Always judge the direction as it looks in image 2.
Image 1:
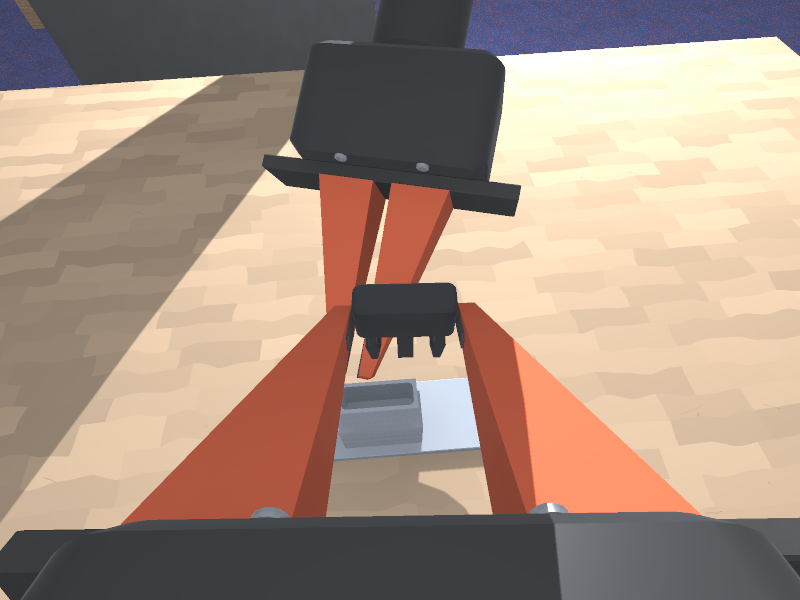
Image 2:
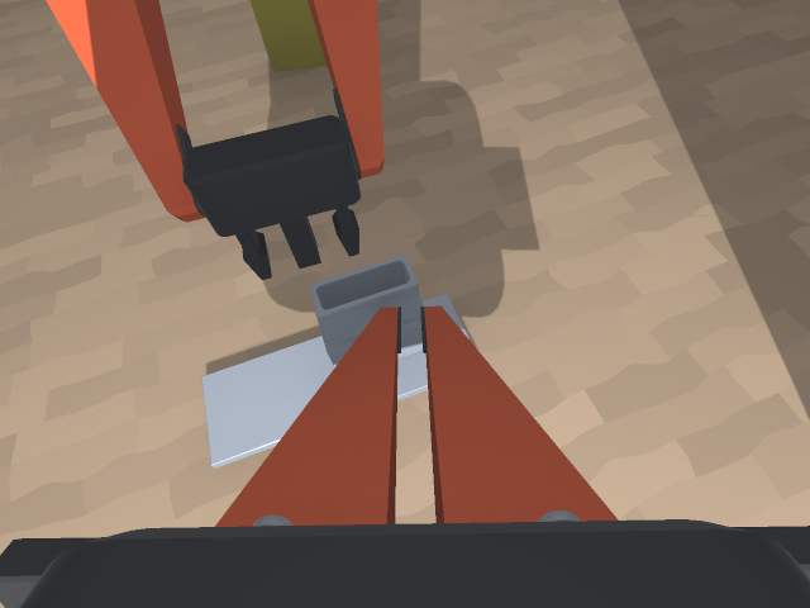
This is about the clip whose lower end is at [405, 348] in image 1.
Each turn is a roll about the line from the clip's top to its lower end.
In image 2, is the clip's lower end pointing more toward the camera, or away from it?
Away
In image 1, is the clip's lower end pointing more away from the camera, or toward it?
Away
